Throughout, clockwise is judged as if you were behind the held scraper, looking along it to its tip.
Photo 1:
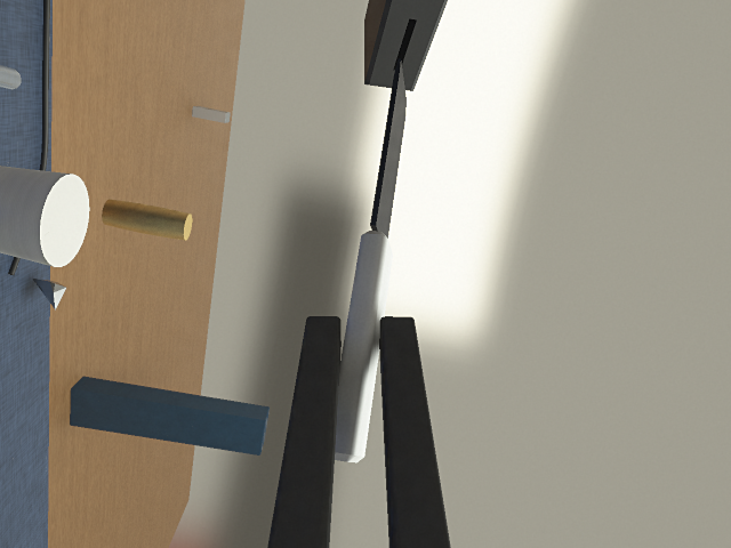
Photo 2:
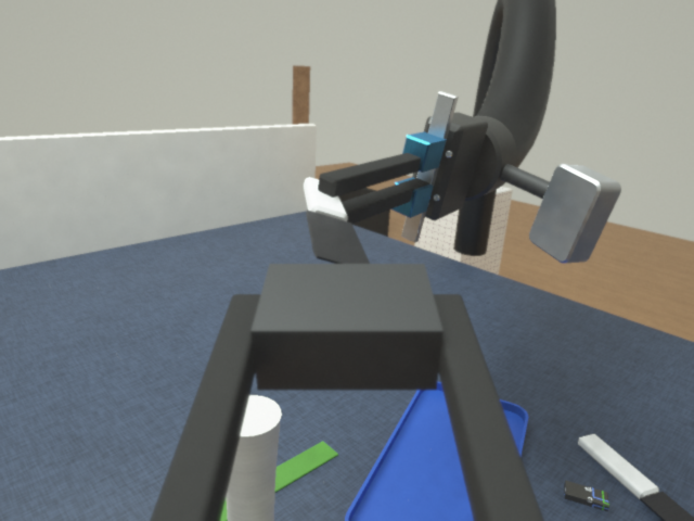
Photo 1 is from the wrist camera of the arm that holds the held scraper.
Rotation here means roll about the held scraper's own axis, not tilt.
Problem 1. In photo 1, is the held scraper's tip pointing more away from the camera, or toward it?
away

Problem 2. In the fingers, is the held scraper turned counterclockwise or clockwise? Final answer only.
counterclockwise

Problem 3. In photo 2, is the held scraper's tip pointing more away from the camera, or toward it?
toward
